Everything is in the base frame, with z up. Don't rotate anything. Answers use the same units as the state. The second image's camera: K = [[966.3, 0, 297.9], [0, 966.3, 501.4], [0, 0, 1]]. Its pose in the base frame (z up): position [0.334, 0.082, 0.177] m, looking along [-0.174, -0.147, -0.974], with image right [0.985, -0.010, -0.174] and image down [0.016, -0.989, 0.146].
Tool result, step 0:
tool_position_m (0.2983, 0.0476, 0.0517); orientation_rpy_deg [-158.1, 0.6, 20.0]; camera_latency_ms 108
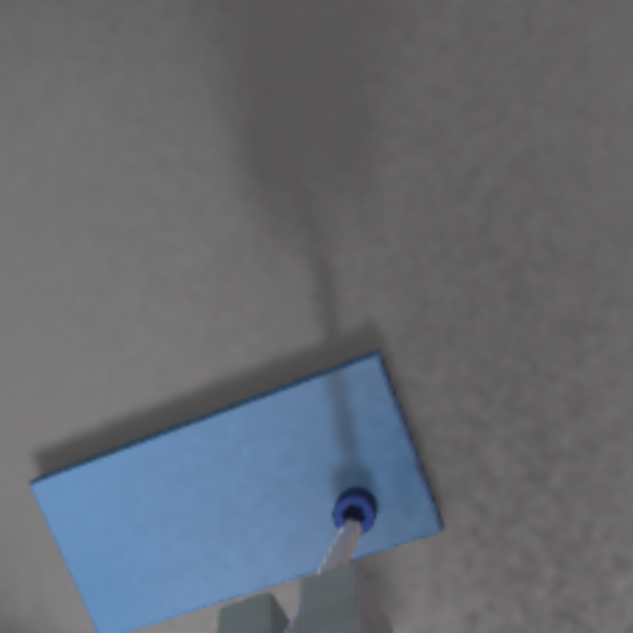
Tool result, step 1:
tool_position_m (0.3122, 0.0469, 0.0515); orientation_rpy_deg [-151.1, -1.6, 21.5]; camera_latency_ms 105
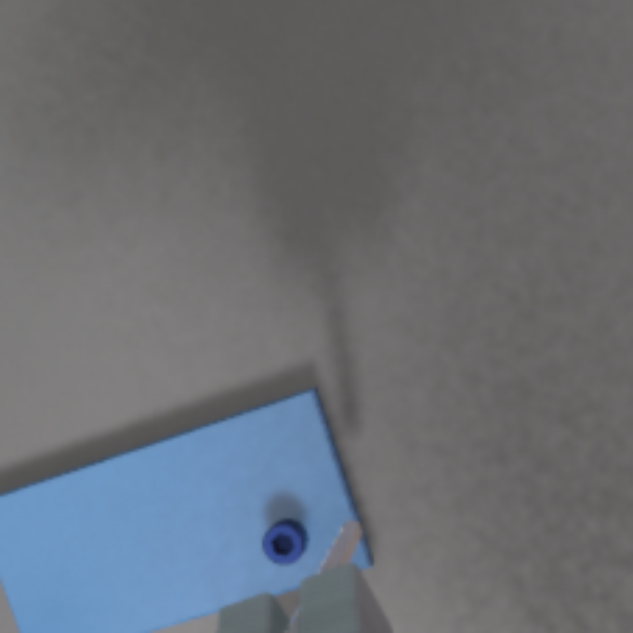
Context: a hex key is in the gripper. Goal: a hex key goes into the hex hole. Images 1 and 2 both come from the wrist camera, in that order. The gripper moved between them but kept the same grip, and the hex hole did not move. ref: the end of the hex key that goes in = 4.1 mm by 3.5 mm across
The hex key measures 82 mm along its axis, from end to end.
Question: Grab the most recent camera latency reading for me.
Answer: 105 ms

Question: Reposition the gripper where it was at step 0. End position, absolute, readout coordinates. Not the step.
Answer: (0.2983, 0.0476, 0.0517)
